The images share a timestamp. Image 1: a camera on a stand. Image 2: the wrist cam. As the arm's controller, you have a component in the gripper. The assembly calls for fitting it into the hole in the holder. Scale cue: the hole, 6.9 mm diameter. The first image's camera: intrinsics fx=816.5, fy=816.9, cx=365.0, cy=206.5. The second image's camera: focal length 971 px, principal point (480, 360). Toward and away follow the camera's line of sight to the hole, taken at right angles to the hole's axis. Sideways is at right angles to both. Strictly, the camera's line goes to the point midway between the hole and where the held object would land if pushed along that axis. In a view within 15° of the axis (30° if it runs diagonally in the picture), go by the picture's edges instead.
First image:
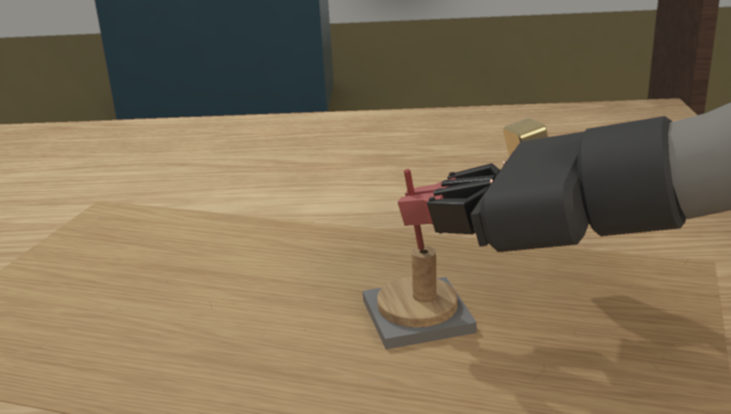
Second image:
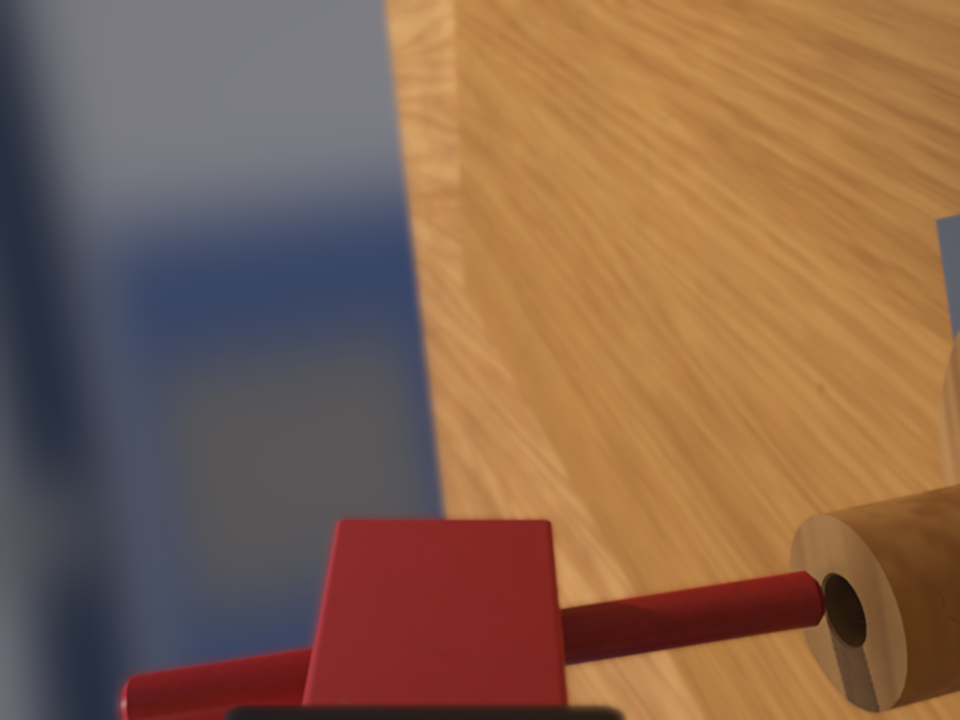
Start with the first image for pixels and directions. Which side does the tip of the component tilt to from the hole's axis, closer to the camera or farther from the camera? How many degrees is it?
1 degree farther
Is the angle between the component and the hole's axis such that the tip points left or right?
Right
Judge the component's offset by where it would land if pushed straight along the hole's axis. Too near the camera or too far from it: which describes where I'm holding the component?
Too far from it.
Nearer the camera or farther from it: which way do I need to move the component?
Nearer the camera.
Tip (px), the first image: (421, 248)
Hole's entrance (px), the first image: (423, 251)
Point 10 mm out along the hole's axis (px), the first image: (423, 239)
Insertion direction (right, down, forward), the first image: [0.05, 0.90, 0.43]
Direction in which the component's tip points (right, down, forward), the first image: [0.19, 0.88, 0.43]
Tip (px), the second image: (816, 596)
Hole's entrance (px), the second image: (842, 611)
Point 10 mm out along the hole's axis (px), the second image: (747, 634)
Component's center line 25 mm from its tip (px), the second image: (562, 637)
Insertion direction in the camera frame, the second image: [0.96, -0.16, 0.21]
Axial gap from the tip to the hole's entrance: 1.7 mm
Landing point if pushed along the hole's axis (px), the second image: (832, 593)
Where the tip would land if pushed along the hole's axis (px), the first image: (421, 250)
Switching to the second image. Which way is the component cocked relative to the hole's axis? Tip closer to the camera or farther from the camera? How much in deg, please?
7 degrees closer
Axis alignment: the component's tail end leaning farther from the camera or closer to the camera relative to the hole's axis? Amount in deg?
7 degrees farther
